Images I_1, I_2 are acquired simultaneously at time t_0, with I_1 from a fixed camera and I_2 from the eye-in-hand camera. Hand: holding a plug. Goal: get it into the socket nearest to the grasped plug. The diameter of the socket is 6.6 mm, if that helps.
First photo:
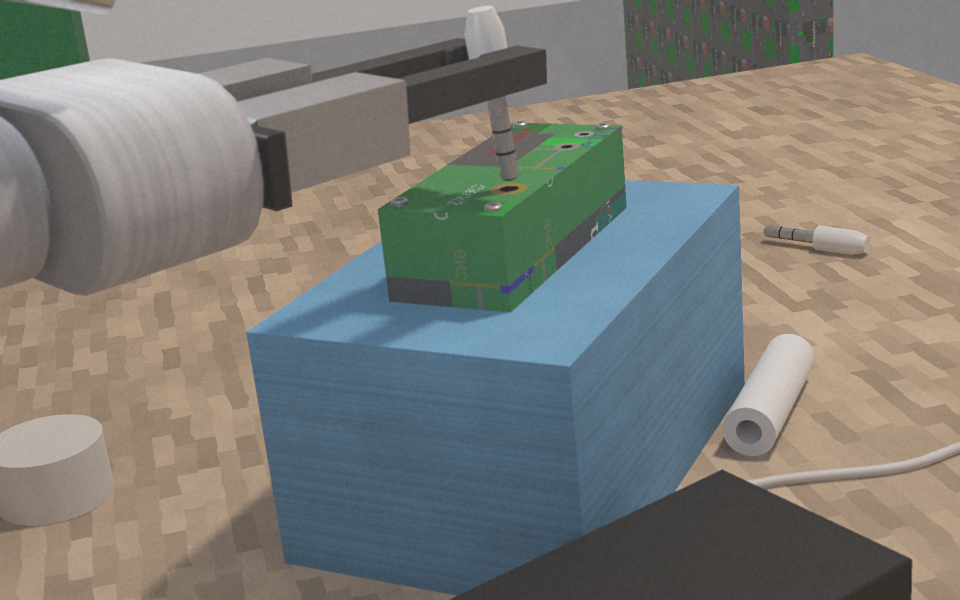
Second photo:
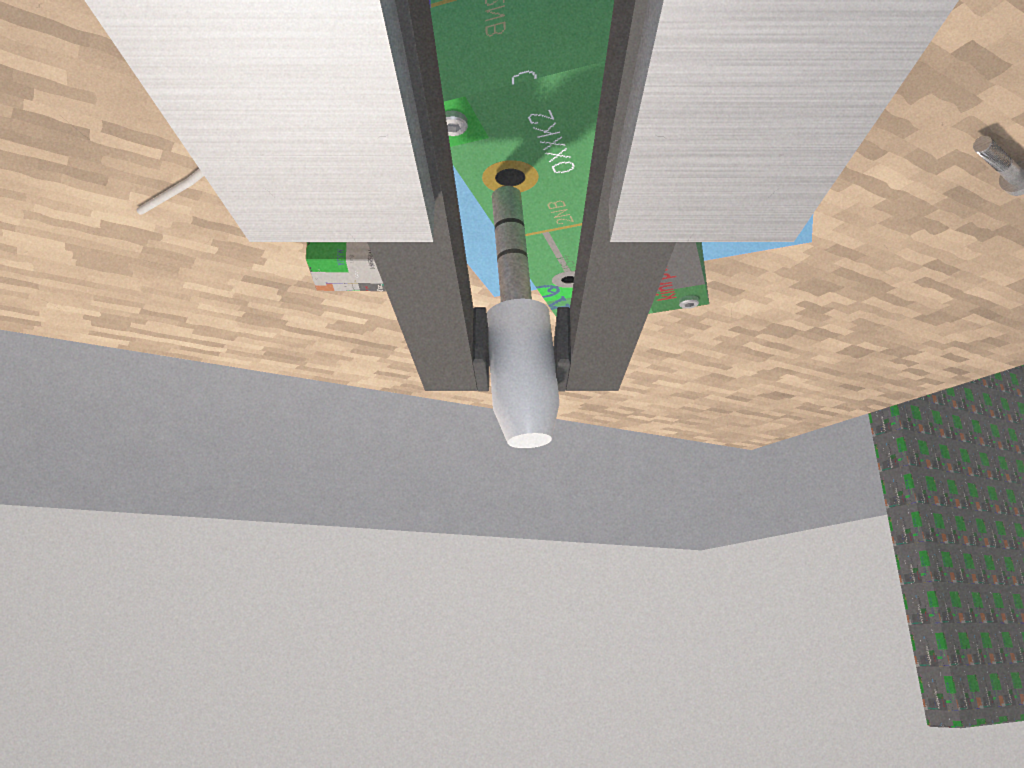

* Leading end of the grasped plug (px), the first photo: (510, 178)
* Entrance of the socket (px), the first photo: (508, 188)
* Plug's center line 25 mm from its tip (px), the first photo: (497, 106)
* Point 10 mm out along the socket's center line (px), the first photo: (506, 159)
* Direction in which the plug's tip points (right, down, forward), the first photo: [0.17, 0.91, 0.36]
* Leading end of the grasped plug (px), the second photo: (506, 191)
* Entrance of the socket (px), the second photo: (510, 177)
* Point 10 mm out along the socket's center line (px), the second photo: (511, 217)
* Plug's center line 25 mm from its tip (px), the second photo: (515, 292)
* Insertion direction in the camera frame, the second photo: [-0.03, -0.94, 0.34]
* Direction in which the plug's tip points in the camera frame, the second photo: [-0.09, -0.92, 0.39]
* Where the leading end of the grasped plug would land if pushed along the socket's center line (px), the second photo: (505, 177)
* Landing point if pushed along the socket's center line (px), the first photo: (511, 189)
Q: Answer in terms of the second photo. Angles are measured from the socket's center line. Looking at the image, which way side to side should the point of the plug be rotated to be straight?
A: Right
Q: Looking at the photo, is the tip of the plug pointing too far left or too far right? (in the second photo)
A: It's pointing too far left.
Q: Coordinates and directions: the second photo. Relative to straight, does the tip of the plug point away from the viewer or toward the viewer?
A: away
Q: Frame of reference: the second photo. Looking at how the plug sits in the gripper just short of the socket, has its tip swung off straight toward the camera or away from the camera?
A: Its tip has swung 3° away from the camera.
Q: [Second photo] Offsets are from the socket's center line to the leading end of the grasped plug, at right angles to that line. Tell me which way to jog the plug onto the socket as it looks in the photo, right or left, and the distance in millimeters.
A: Right, 1 millimeter
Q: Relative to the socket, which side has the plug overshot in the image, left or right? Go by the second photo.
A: Left
